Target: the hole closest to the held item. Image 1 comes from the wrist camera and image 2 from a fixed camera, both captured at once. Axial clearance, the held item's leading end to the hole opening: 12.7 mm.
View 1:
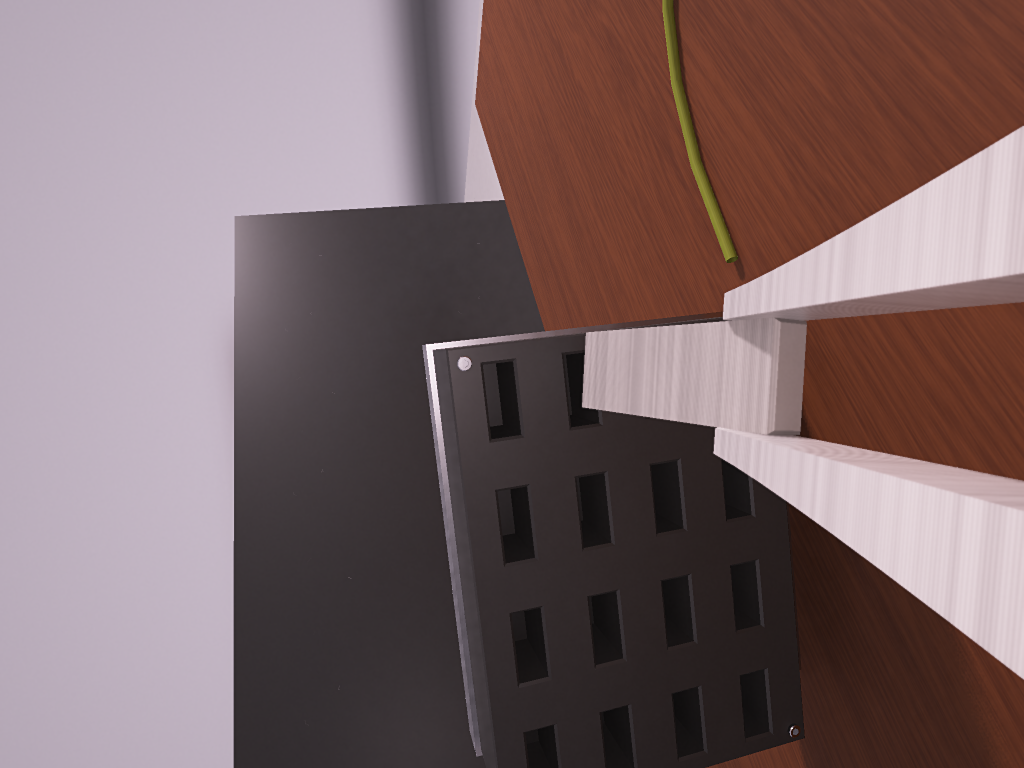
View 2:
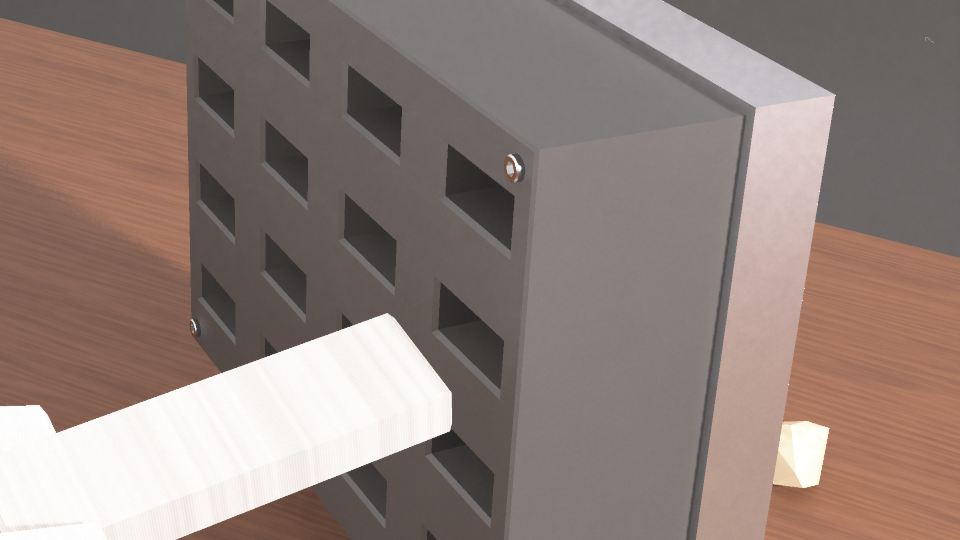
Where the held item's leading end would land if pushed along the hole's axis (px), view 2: (484, 355)
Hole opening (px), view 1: (582, 389)
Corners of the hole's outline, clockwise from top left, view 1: (564, 355), (593, 351), (600, 423), (572, 427)

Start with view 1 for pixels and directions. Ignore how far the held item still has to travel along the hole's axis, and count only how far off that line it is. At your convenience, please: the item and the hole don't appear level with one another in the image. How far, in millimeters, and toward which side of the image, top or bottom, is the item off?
Toward the top, 6.9 mm
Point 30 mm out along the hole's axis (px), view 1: (616, 395)

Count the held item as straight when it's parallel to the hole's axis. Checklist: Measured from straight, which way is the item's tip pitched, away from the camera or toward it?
The tip is pitched 10° toward the camera.

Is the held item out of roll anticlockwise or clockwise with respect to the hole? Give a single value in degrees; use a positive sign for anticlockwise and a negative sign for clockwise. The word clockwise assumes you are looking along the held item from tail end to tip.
-10
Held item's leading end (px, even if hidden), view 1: (594, 370)
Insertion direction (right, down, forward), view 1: [-0.23, -0.05, 0.97]
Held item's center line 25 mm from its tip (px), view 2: (296, 417)
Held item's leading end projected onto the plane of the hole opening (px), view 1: (581, 369)

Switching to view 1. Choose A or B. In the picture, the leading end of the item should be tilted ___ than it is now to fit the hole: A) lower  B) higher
B

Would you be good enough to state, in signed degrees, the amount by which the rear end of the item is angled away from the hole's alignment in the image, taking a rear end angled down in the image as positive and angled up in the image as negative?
-2°

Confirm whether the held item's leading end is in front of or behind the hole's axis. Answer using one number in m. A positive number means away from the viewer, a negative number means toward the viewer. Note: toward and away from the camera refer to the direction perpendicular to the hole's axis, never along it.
-0.0013

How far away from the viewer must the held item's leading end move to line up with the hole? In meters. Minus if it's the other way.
0.0013
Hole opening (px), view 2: (466, 336)
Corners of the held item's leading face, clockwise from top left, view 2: (394, 318), (451, 392), (452, 422), (396, 347)
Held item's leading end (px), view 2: (422, 369)

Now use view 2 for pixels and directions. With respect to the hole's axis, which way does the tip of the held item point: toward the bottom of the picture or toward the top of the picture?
Up

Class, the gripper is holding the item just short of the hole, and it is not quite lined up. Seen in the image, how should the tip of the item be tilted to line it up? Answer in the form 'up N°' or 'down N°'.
down 8°
